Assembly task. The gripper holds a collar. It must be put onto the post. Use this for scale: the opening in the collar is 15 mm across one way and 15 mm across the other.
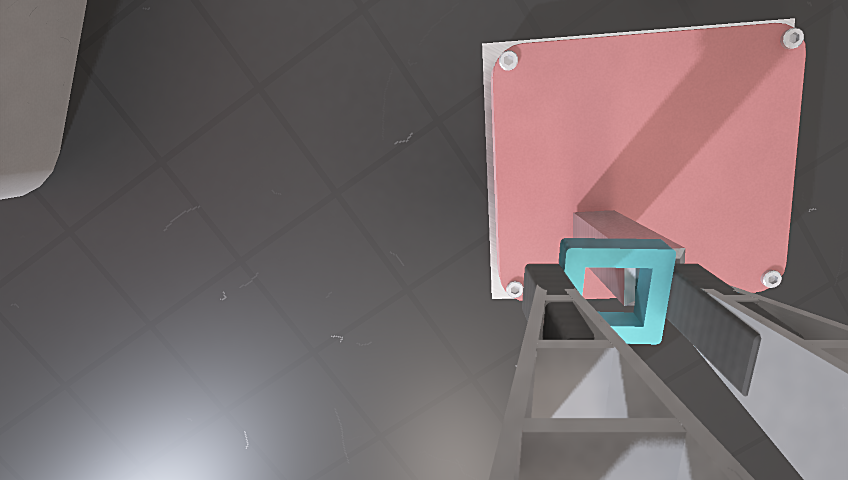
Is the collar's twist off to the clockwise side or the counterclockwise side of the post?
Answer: clockwise
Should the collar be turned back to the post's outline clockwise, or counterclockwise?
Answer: counterclockwise
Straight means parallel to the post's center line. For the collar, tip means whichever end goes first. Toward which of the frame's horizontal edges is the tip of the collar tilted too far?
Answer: Toward the top edge
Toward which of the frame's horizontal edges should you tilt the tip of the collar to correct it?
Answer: Toward the bottom edge
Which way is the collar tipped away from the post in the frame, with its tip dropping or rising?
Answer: rising
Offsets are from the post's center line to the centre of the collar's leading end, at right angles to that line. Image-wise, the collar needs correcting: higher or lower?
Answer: Higher
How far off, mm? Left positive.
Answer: 12.7 mm
